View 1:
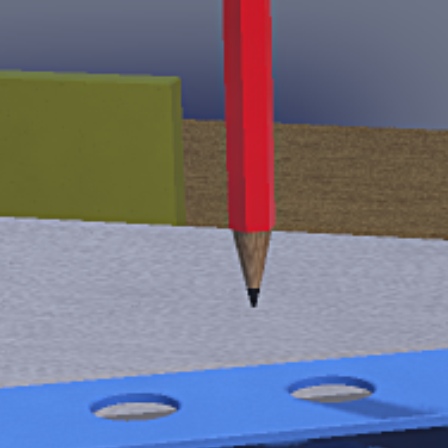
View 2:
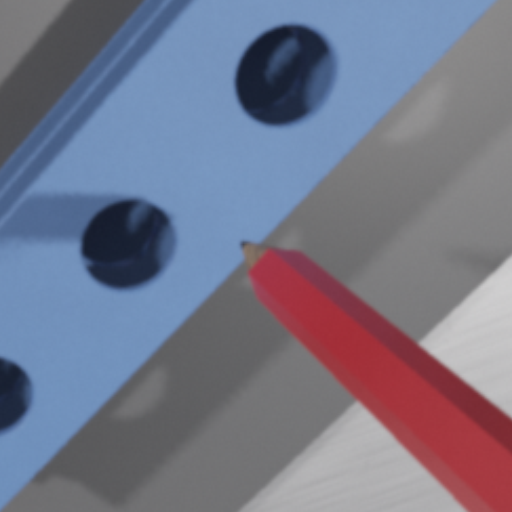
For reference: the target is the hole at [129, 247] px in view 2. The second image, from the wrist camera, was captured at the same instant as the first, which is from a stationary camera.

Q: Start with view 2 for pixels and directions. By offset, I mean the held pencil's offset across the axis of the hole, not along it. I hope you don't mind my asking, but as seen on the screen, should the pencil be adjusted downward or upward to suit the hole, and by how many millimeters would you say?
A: Downward, 5.4 mm
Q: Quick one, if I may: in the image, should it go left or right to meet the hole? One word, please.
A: left
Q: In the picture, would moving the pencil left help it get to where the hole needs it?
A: Yes
